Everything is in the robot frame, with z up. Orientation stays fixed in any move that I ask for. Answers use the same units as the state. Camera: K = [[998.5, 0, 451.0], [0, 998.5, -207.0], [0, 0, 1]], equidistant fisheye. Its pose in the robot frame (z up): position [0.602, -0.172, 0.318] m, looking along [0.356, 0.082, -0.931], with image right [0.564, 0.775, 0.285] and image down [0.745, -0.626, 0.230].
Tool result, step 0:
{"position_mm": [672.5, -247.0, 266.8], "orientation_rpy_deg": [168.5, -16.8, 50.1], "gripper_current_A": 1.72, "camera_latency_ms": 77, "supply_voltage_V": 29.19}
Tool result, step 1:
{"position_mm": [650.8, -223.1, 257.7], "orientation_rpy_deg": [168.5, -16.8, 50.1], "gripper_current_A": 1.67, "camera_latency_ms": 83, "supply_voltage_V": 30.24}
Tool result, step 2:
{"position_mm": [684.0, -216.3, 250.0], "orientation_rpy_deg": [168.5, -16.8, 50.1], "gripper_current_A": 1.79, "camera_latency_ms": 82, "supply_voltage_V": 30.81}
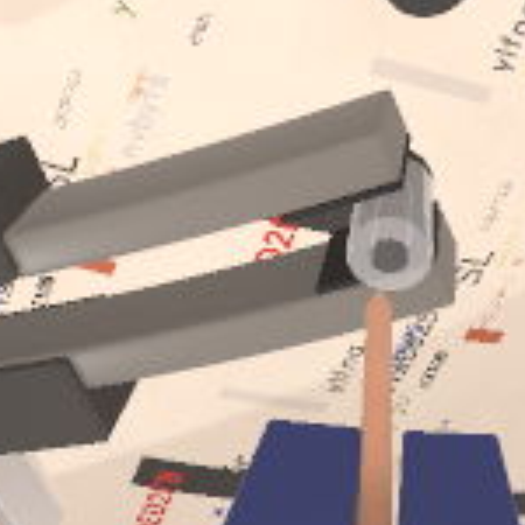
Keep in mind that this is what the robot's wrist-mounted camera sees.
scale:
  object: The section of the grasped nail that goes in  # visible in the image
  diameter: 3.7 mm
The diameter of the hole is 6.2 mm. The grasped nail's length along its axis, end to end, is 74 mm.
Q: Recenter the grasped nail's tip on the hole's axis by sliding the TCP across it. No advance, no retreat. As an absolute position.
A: [683.3, -214.3, 249.9]

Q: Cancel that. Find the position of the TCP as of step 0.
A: [672.5, -247.0, 266.8]
